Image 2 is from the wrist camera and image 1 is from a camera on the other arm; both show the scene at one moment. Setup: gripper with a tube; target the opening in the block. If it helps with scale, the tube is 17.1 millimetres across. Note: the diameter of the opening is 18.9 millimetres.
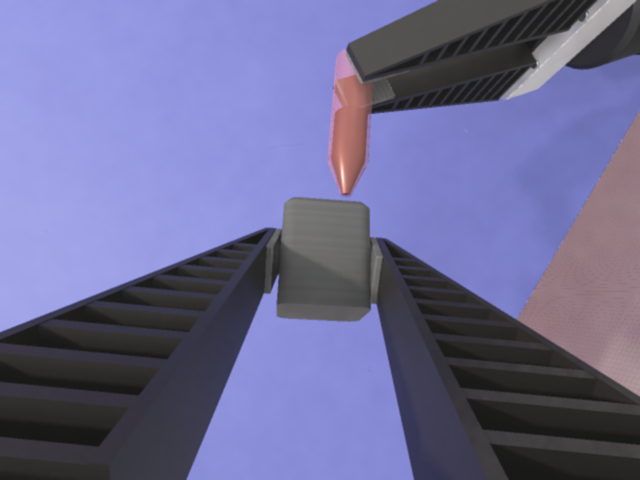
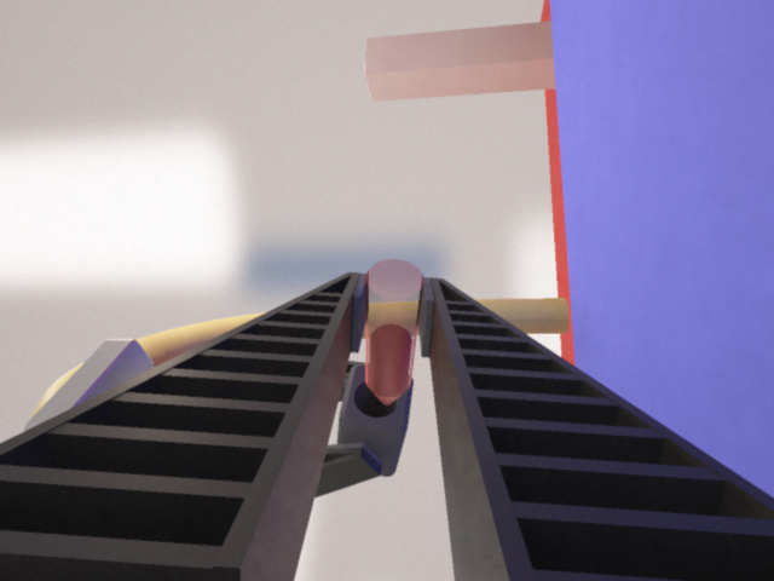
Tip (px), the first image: (345, 195)
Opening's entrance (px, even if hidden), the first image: (328, 212)
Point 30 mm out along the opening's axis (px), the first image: (330, 146)
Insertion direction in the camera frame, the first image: [-0.03, 0.93, -0.36]
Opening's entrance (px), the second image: (376, 397)
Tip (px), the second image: (387, 400)
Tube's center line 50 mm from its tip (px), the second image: (392, 315)
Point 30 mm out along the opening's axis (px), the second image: (384, 352)
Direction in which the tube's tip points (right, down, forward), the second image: [-0.04, 0.70, 0.71]
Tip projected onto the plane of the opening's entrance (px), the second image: (384, 414)
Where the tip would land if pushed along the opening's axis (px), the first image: (345, 218)
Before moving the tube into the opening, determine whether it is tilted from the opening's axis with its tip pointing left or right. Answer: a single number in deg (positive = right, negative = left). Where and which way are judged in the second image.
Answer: 4
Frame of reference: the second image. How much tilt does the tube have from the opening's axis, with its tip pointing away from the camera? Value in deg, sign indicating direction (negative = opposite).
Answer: 2
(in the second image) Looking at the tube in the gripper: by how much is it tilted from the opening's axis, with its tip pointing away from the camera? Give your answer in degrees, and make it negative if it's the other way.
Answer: 2
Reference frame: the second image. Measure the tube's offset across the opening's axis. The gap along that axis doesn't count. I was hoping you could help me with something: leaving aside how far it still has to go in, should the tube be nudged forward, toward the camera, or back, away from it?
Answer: back
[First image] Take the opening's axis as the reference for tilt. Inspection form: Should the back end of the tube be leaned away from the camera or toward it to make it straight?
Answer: The back end should be leaned 4° away from the camera.
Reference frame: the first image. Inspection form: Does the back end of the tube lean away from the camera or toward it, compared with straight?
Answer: The back end leans 4° toward the camera.
